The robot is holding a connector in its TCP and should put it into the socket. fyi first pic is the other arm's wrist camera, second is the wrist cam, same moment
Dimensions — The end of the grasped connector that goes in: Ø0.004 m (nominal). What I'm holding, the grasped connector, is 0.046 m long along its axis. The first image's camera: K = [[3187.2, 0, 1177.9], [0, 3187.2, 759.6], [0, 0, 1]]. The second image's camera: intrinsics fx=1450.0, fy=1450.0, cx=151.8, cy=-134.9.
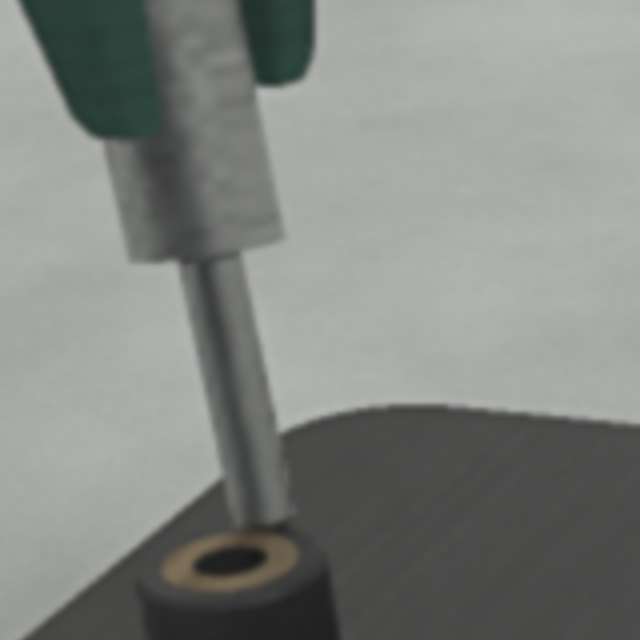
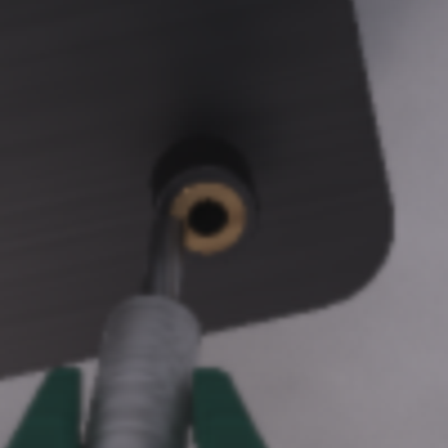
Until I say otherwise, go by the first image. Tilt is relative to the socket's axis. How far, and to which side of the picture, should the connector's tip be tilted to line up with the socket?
2° to the left

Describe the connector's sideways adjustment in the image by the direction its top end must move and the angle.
Right, 2°

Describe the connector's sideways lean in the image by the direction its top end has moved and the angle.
Left, 2°

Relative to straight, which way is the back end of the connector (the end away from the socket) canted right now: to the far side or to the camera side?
Far side

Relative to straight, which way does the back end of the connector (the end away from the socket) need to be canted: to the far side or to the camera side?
Camera side

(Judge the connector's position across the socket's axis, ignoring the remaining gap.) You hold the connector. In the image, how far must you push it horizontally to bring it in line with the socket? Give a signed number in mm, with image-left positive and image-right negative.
+3 mm

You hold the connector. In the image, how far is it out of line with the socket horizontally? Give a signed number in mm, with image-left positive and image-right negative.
-3 mm

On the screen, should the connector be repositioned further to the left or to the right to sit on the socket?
It should be repositioned further to the left.

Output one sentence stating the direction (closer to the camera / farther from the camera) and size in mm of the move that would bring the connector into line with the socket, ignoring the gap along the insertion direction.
Move it 4 mm closer to the camera.
